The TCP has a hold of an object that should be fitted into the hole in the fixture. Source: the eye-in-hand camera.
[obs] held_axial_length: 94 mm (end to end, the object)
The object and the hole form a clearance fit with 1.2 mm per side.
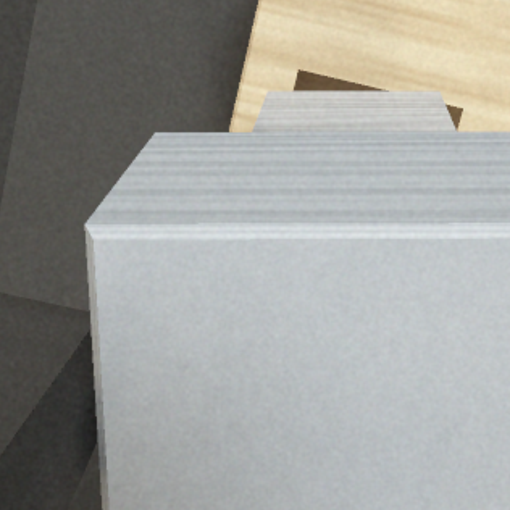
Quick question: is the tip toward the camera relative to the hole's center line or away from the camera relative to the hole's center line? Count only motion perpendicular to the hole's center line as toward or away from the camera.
toward
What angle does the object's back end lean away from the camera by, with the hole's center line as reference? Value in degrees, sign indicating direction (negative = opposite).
-1
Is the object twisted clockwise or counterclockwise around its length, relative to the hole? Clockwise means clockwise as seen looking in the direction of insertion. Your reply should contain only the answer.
counterclockwise
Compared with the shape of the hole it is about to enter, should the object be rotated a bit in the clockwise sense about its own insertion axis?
Yes
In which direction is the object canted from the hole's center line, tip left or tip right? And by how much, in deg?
0°
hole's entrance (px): (366, 146)
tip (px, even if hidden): (353, 147)
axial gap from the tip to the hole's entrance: 12.0 mm
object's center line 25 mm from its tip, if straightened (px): (354, 194)
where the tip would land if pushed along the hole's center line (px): (353, 129)
